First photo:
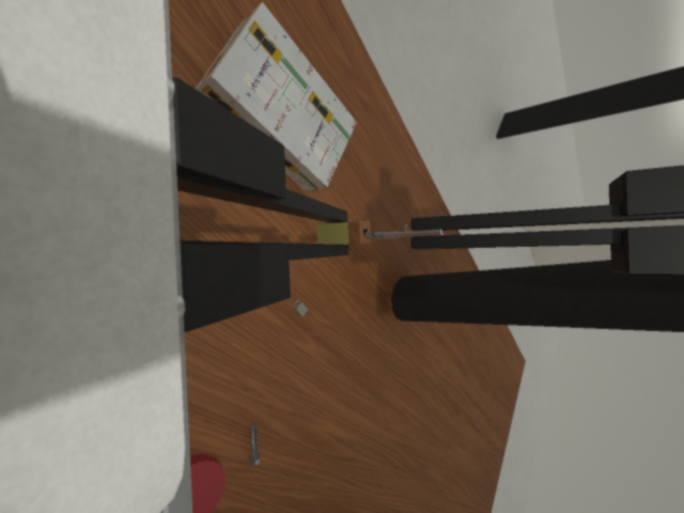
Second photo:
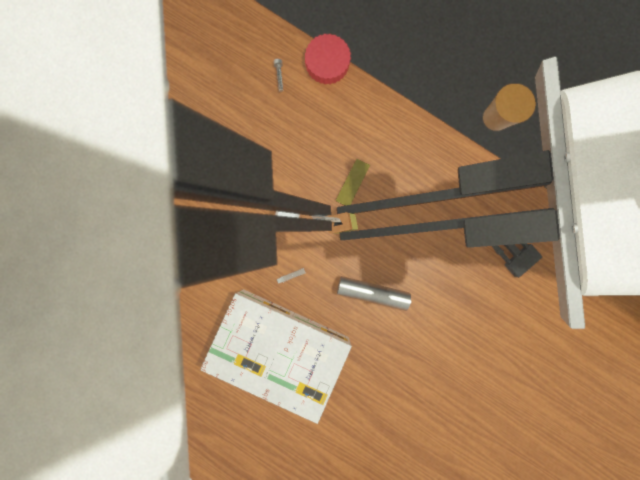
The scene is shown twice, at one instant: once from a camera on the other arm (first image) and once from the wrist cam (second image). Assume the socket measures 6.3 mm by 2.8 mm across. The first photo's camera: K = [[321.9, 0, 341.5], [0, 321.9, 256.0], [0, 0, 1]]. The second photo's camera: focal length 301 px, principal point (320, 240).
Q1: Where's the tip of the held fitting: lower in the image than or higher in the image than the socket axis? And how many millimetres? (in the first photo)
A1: lower, 2.1 mm
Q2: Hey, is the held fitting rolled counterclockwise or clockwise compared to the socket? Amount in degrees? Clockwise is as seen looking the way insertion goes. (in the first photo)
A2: Hard to tell from this view: somewhere between 30.0° clockwise and 1.0° clockwise. I'd look again from closer, or from another side.
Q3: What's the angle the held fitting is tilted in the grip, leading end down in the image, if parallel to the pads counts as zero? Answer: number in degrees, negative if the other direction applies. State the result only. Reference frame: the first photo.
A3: 0.0
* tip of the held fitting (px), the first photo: (367, 236)
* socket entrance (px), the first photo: (365, 232)
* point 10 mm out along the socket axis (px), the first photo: (384, 231)
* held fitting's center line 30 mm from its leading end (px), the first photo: (426, 233)
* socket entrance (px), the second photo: (337, 223)
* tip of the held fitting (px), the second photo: (336, 219)
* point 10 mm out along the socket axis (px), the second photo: (333, 222)
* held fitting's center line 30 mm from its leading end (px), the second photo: (322, 218)
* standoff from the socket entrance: 0.8 mm
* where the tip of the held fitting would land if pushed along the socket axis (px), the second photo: (337, 219)
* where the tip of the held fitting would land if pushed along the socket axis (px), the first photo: (365, 236)
